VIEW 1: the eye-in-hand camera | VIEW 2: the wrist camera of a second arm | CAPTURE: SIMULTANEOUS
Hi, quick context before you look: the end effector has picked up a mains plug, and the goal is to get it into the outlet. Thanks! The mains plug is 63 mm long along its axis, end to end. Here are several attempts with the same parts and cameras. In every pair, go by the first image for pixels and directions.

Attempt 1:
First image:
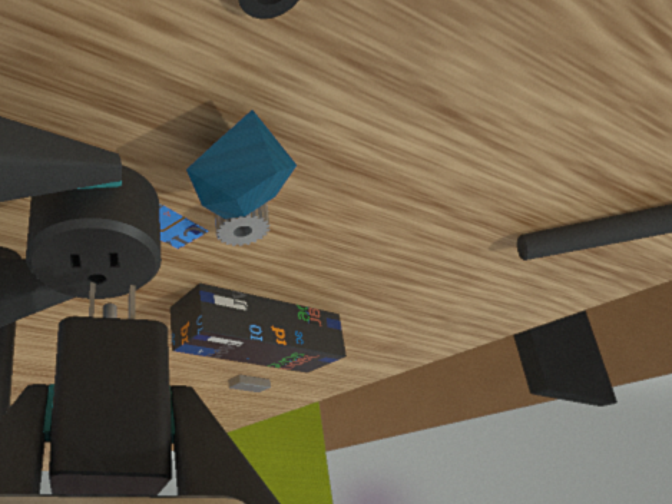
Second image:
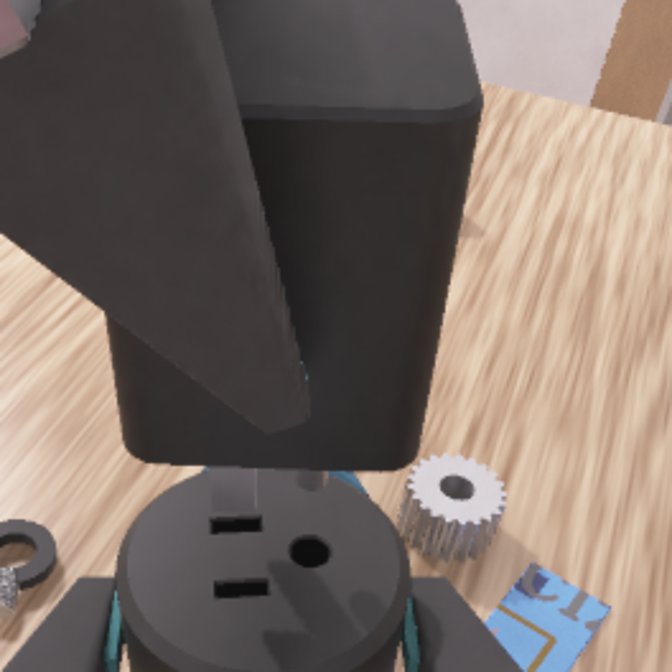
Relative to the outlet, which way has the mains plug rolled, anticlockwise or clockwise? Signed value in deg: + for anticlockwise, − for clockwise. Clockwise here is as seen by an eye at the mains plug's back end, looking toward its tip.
-7

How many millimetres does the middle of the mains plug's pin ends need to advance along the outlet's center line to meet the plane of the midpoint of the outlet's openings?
10.6 mm

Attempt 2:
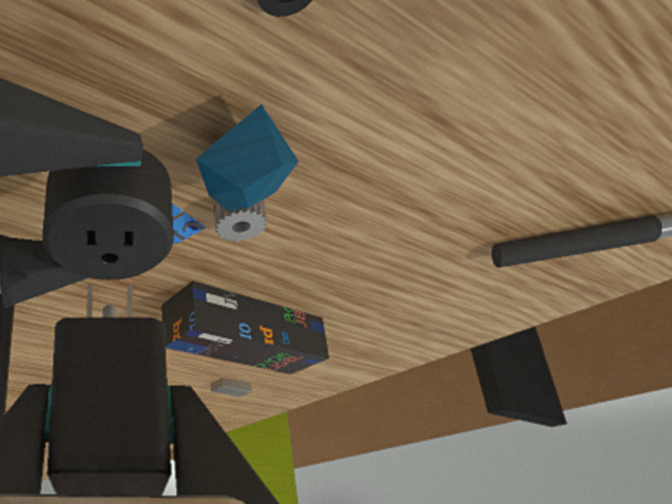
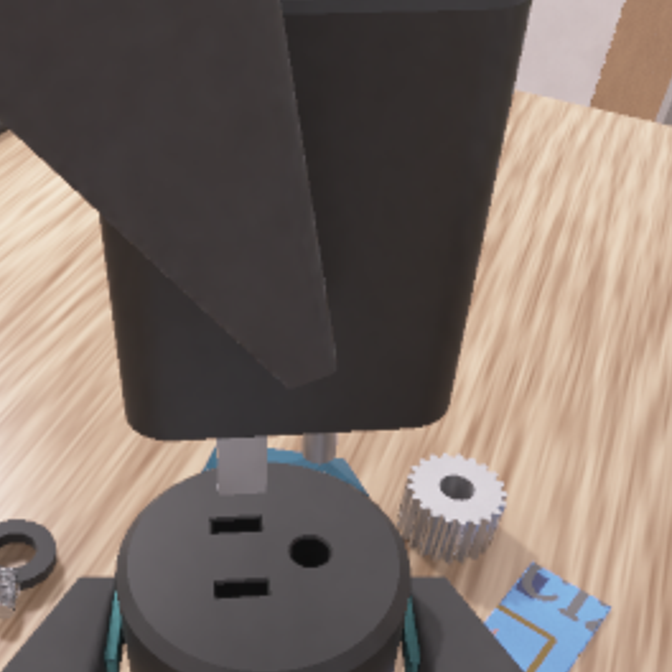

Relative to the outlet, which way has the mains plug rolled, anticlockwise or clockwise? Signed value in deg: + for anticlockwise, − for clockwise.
0

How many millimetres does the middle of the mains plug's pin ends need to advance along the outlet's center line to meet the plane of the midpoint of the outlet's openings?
20.3 mm
